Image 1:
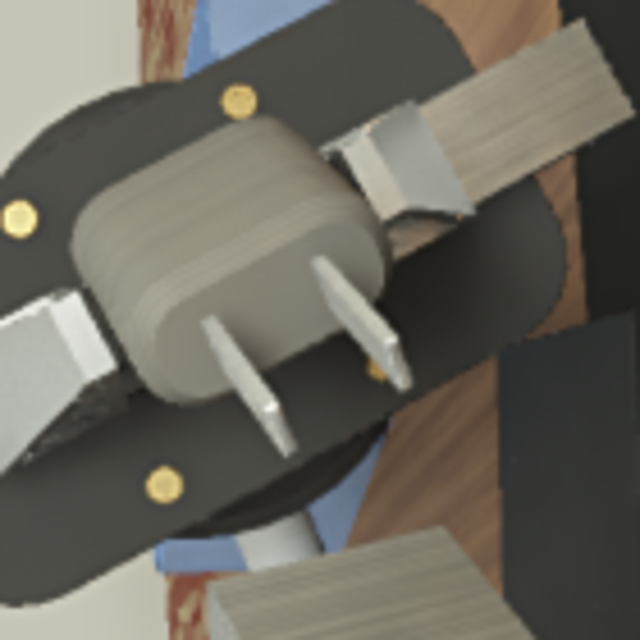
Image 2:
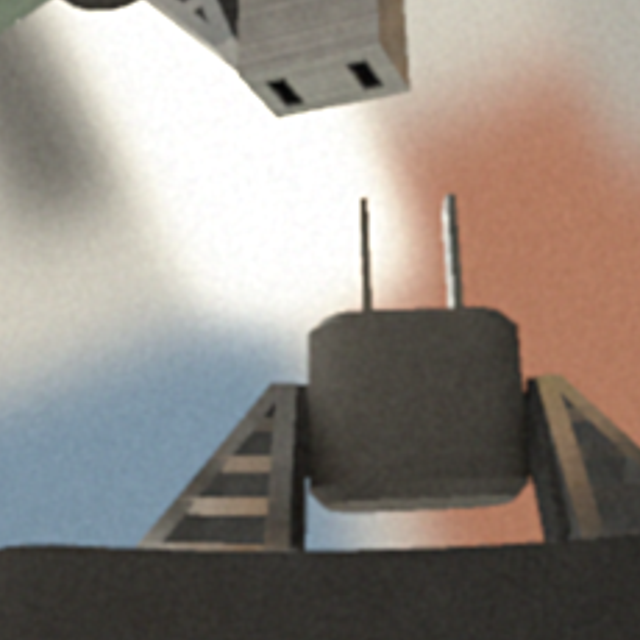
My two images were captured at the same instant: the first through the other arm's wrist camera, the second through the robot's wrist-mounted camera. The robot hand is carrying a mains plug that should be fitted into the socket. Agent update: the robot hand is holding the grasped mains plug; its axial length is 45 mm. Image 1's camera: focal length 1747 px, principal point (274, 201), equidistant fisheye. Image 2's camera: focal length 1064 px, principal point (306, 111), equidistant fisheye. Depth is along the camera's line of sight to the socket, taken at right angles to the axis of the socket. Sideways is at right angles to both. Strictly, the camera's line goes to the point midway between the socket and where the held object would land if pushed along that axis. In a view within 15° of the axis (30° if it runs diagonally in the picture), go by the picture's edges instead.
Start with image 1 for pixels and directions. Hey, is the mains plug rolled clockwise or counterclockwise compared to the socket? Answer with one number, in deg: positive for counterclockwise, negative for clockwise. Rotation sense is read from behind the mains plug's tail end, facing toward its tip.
-21
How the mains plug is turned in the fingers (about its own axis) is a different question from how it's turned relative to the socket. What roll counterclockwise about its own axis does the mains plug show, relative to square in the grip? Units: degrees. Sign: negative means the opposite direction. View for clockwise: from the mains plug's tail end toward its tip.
0
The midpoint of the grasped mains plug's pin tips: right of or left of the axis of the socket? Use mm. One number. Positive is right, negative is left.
12.8
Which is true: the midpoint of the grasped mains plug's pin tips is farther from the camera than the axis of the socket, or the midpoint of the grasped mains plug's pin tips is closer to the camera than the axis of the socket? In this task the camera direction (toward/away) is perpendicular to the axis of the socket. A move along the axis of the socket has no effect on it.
closer
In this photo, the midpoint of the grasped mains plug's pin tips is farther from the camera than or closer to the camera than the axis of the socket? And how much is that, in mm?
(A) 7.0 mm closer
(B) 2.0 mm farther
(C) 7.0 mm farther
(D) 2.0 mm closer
A
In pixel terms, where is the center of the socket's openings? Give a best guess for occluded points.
(327, 617)
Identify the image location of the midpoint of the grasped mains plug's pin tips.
(341, 398)
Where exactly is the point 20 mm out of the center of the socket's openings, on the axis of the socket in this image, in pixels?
(249, 499)
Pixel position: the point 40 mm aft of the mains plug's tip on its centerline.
(202, 223)
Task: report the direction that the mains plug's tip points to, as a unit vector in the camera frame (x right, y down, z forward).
[0.36, 0.40, -0.85]
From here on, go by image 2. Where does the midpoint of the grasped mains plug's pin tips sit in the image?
(406, 202)
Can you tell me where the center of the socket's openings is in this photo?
(324, 84)
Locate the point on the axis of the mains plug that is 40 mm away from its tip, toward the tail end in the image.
(419, 472)
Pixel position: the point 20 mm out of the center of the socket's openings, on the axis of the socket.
(326, 208)
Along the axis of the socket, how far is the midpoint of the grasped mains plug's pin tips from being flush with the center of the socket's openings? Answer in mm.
15.4 mm
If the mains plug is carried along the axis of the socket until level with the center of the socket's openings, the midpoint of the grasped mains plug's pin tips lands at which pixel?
(401, 112)
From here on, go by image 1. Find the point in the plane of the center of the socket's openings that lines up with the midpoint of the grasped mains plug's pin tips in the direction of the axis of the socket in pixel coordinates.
(411, 484)
